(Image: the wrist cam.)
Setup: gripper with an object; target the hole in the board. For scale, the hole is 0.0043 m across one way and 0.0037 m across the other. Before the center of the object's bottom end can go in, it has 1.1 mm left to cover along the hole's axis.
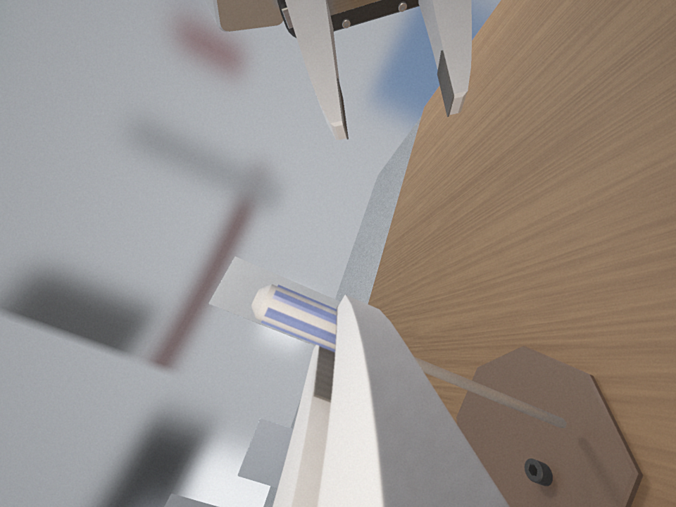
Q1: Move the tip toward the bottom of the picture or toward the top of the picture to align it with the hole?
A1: Down
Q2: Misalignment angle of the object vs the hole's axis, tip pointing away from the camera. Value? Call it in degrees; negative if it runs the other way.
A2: 0
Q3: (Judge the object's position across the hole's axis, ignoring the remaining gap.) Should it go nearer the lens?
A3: No
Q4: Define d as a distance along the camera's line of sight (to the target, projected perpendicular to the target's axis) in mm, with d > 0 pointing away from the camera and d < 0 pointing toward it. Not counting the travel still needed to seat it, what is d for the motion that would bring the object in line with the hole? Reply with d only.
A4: 11.8
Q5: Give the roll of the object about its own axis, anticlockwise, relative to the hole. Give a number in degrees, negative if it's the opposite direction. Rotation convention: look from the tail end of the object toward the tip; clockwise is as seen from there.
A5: 0
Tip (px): [562, 423]
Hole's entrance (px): [532, 469]
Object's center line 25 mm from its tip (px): [512, 403]
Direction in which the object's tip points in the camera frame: [0.90, 0.41, 0.15]
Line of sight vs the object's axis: 37°
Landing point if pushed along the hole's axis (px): [564, 424]
